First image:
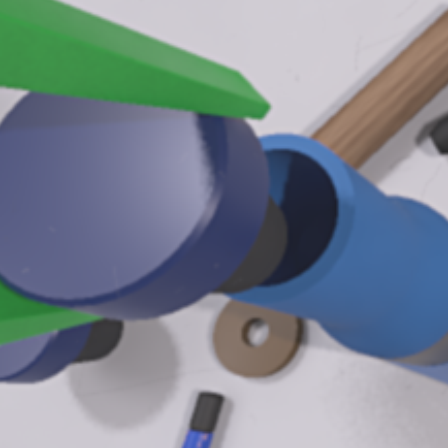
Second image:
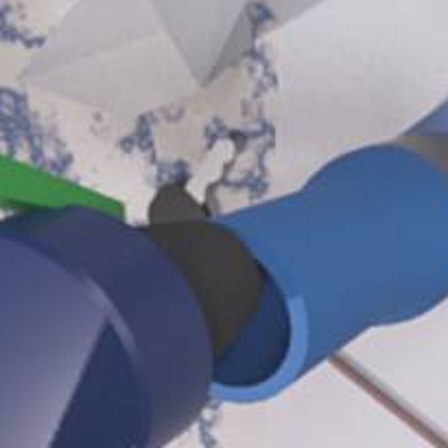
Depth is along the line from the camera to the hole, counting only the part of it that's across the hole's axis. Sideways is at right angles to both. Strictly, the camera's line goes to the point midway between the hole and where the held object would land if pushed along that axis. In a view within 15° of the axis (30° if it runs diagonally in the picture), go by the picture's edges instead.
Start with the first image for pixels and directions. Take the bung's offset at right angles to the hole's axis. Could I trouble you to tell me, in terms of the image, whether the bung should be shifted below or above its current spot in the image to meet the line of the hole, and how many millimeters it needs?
Above, 7.6 mm
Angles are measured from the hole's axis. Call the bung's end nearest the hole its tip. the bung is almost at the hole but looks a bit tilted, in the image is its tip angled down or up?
its tip is angled down.
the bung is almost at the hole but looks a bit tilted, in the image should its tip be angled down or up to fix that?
its tip should be angled up.
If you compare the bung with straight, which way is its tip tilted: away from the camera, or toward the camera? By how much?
Away from the camera, 2 degrees
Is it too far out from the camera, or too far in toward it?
Too far out from the camera, 3.5 mm.
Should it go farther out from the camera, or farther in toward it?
Farther in toward the camera, 3.5 mm.
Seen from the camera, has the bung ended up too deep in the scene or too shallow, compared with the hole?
Too deep
